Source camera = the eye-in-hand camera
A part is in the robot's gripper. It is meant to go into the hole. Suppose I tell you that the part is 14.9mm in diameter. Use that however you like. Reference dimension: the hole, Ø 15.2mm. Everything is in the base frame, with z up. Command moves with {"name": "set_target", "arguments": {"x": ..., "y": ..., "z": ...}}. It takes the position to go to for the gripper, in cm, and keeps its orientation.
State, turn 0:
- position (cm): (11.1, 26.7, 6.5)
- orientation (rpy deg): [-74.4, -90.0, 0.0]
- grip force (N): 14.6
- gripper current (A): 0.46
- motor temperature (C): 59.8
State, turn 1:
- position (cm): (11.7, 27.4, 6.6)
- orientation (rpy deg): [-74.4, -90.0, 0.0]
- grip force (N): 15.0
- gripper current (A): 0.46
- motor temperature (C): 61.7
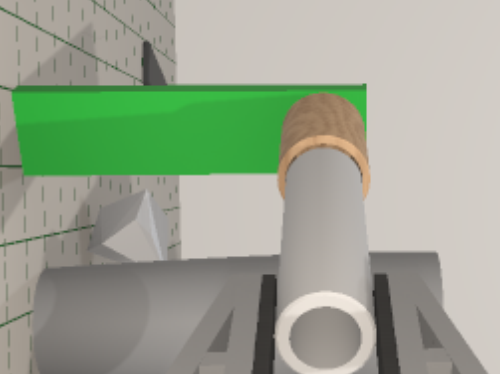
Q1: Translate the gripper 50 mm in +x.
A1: {"name": "set_target", "arguments": {"x": 16.7, "y": 27.4, "z": 6.6}}
